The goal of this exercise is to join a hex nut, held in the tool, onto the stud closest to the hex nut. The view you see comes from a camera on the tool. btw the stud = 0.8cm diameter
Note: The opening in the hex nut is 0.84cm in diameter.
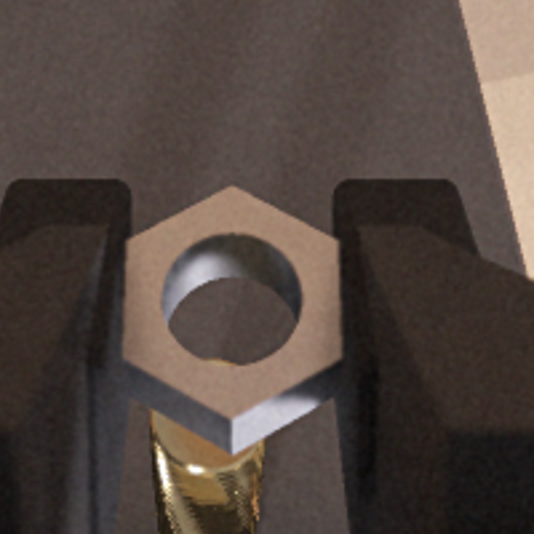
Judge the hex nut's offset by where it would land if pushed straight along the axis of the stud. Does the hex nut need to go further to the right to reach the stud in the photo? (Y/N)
N
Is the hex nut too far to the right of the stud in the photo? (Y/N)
Y
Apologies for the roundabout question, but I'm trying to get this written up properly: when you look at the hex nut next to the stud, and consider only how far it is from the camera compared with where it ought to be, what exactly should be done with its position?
Move it closer to the camera
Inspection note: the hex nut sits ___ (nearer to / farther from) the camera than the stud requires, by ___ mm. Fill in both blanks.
Farther from, 2 mm
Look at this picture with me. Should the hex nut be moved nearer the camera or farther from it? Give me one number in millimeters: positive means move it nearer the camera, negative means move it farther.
+2 mm
